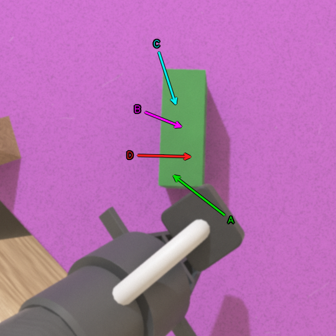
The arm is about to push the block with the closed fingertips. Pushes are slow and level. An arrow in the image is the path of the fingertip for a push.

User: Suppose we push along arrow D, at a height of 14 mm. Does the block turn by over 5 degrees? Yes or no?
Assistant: Yes
